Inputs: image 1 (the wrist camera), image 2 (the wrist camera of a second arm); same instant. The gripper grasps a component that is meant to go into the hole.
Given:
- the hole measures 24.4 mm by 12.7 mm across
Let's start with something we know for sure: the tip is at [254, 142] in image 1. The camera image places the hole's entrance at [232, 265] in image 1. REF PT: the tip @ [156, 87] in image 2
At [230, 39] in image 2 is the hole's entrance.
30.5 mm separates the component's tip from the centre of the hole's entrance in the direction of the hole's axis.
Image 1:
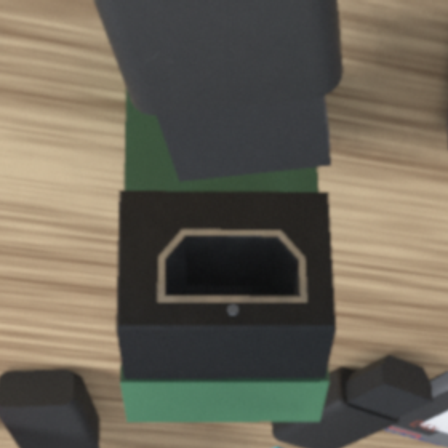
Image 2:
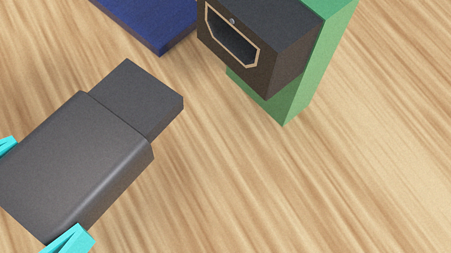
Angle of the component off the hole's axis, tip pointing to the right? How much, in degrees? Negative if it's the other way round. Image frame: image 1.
10.6
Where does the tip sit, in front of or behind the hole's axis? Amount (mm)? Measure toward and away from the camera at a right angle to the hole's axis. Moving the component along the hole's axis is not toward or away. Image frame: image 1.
behind, 3.8 mm
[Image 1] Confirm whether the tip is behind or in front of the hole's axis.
behind
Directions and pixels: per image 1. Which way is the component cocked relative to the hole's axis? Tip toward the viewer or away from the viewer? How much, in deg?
away, 1.0°
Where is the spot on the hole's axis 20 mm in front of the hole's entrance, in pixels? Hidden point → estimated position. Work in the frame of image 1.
[234, 200]
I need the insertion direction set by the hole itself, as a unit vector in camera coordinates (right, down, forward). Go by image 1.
[-0.06, 0.35, 0.94]
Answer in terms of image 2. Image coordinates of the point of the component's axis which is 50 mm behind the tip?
[37, 202]
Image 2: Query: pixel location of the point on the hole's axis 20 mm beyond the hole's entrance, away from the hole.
[186, 69]
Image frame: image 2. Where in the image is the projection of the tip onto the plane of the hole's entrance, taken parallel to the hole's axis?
[224, 40]
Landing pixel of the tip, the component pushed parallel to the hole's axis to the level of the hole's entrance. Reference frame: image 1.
[247, 248]
